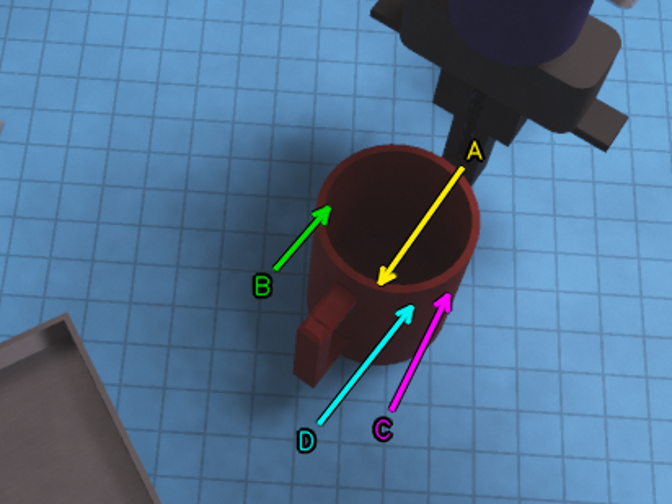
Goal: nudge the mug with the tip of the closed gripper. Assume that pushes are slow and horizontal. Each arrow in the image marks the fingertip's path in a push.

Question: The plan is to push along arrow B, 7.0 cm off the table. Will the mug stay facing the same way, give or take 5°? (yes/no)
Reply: no
